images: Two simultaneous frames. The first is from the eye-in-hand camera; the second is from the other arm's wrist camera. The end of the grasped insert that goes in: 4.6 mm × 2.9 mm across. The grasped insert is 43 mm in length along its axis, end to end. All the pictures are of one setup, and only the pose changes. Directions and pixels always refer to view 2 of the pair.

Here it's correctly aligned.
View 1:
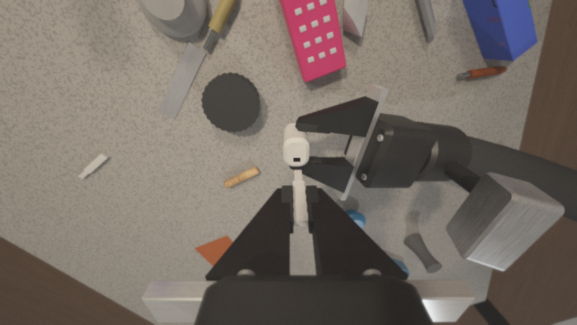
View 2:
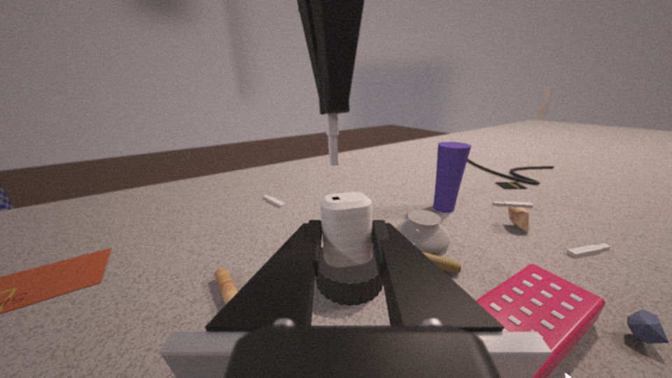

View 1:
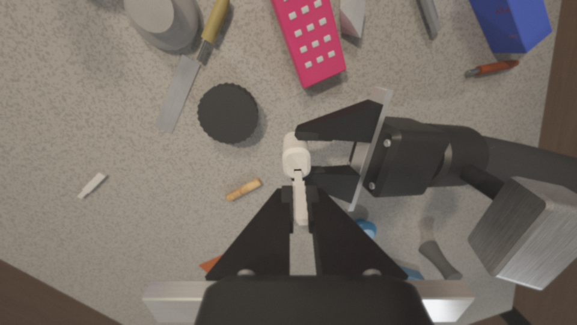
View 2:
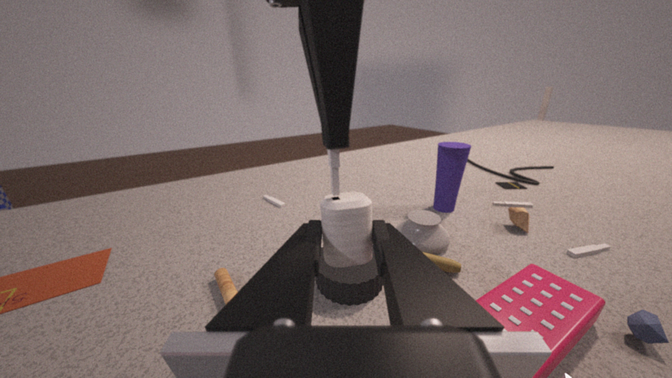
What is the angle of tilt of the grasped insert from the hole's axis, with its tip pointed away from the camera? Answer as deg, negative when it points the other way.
0

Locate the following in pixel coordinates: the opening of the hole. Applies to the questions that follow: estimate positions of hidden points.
x=335, y=198

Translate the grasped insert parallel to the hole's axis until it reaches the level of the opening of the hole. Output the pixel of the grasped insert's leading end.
x=335, y=198
